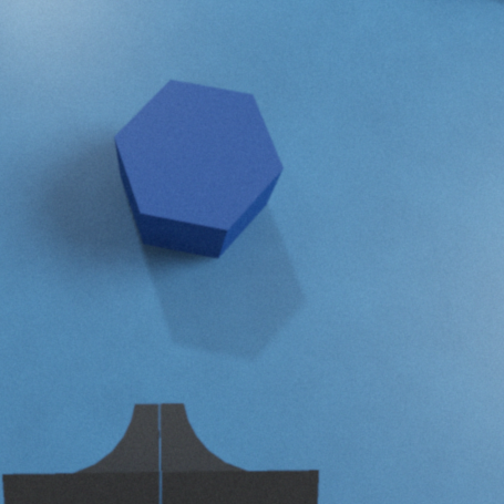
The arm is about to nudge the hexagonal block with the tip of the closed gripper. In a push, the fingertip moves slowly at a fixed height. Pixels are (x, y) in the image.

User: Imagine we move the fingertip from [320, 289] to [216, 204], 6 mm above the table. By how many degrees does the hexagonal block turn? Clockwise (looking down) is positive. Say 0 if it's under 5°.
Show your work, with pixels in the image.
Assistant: In the image, it goes mostly left.
The center of mass is at [195, 172]. Projected to the push's height, it's at [193, 186].
The push's line passes through the center of mass.
Pushing left, through the center of mass, slides it with almost no turn.
Answer: 0
